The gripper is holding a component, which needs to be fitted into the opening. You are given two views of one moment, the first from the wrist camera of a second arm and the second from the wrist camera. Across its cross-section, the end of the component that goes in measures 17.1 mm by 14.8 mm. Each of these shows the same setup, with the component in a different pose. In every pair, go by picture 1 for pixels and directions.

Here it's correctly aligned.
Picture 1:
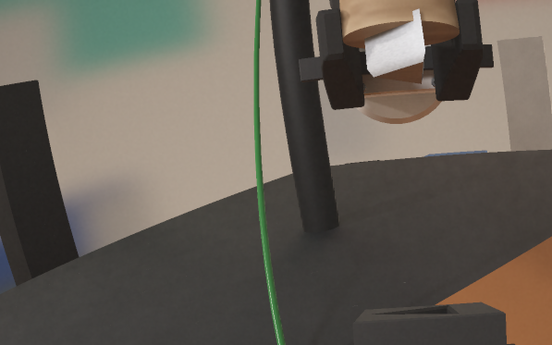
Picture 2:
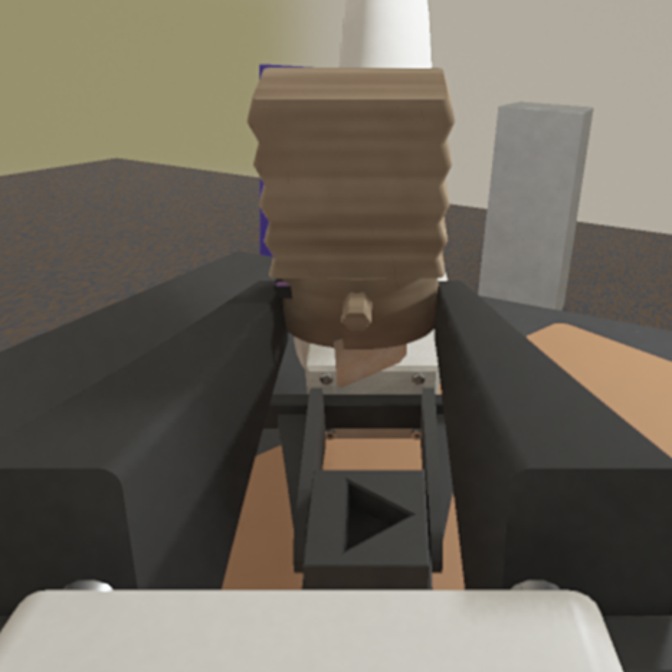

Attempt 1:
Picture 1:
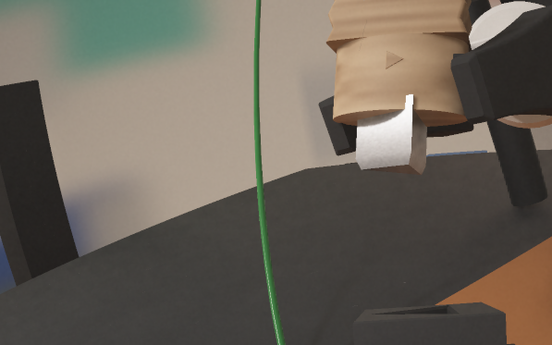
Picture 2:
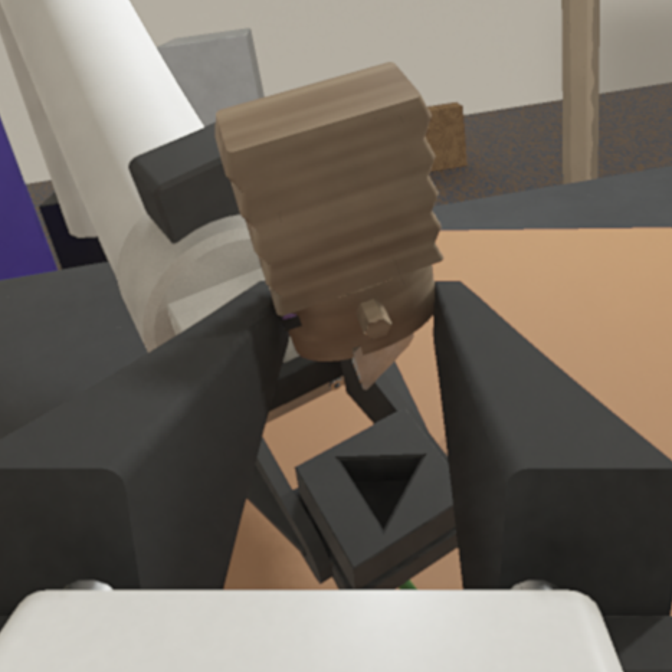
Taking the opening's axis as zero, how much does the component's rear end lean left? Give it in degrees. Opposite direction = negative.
-7
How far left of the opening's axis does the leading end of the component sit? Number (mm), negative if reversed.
4
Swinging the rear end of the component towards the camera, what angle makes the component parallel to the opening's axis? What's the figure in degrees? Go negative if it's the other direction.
-3
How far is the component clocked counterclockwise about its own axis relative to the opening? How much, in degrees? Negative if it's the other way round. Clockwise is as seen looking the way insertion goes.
-13
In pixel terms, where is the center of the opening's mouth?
(426, 310)
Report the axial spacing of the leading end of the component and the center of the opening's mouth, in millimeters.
33

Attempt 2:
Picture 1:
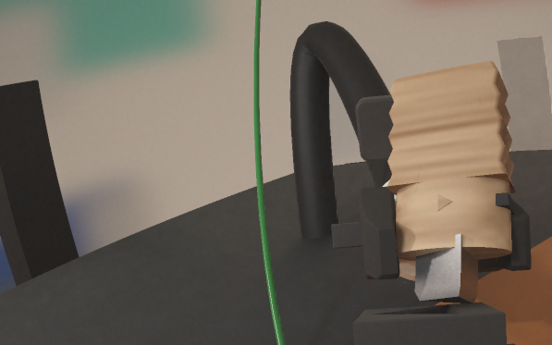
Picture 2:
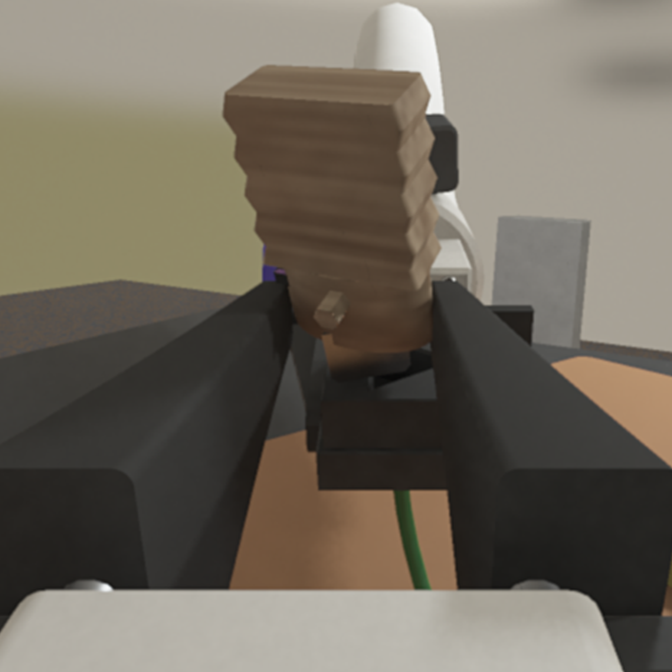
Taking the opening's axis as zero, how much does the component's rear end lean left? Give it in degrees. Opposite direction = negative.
-5
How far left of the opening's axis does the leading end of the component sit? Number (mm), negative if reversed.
-6
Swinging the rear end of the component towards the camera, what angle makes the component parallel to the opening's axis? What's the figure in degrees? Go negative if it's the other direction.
11
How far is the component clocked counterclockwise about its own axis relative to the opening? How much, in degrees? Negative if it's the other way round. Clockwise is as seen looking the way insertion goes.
-23
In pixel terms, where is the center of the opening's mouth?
(426, 310)
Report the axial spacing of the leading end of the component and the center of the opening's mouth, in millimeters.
2
